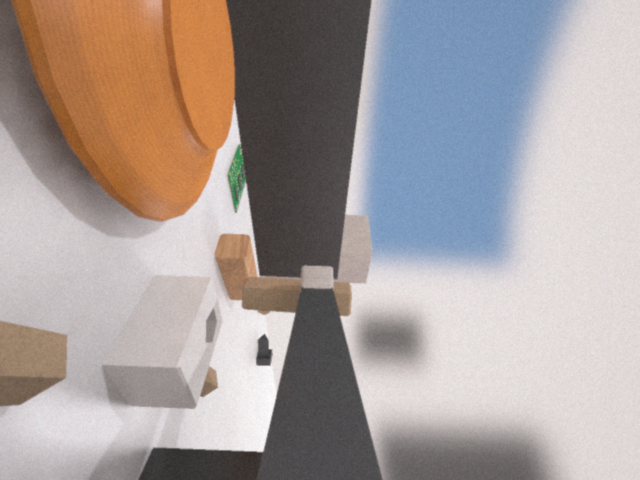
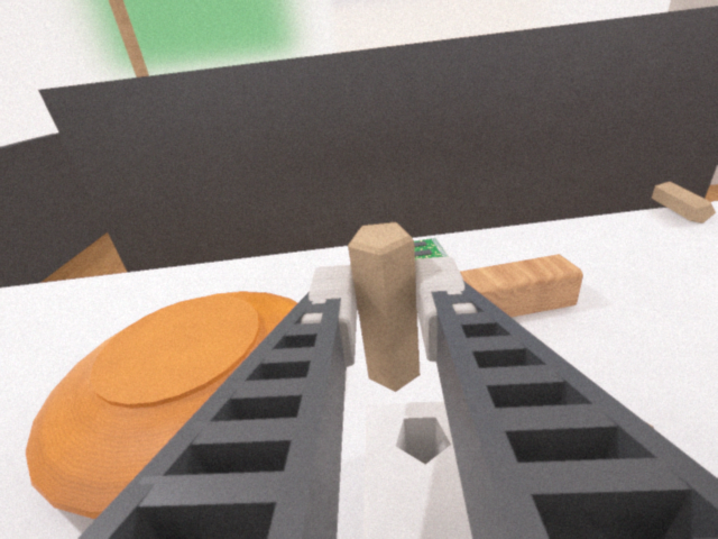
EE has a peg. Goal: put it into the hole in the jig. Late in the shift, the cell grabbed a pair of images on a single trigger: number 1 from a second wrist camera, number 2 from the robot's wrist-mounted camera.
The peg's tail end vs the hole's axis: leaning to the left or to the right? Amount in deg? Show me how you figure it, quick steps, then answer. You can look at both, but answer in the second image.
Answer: Tip at (394, 372)
30 mm back along its center line: (386, 295)
If it were straight, that would be at (387, 293)
The difference has a component of 1.5 px to the left
At about 3.71 px/mm, that's 1.5 / 3.71 = 0.4 mm
Its tail end leans asin(0.4 / 30) = 1° that way, so its tip points to the right
Answer: 1 degree left
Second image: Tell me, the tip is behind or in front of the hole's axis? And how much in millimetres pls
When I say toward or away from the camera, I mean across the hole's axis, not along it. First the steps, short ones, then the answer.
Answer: The second image: tip at (394, 372), hole at (422, 437)
The first image: tip at (245, 294), hole at (211, 326)
Let g be the gap along the axis, d the offset away from the second image's camera, and s the offset to the right in the second image
s ≈ -7.3 mm
In the second image it looks 17.9 mm out along the axis: 0.58 g + 0.82 d + 0.04 s = 17.9
In the first image it looks 13.1 mm out along the axis: 0.96 g + 0.17 d + 0.23 s = 13.1
Solving: g = 13.1 mm, d = 12.9 mm
Answer: 12.9 mm behind
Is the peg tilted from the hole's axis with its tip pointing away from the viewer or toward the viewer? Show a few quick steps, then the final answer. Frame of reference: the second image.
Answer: Tip at (394, 372)
30 mm back along its center line: (386, 295)
If it were straight, that would be at (387, 293)
The difference has a component of 2.5 px toward the viewer
At about 2.09 px/mm, that's 2.5 / 2.09 = 1.2 mm
Its tail end leans asin(1.2 / 30) = 2° that way, so its tip points away from the viewer
Answer: Away
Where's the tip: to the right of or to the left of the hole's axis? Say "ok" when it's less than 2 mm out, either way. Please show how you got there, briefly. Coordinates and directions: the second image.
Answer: Tip at (394, 372), hole at (422, 437)
Gap along the axis ≈ 13.1 mm
Pushed straight in, it lands at (396, 401)
Its miss has a component of 23.5 px to the left
Scale that way ≈ 3.22 px/mm
Offset = 23.5 / 3.22 = 7.3 mm
Answer: Left
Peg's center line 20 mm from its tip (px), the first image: (288, 297)
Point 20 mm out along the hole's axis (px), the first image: (256, 328)
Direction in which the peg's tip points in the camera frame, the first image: [-1.00, -0.06, 0.03]
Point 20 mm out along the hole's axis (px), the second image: (420, 390)
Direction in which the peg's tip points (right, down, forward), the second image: [0.12, 0.84, 0.53]
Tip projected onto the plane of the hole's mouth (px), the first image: (216, 293)
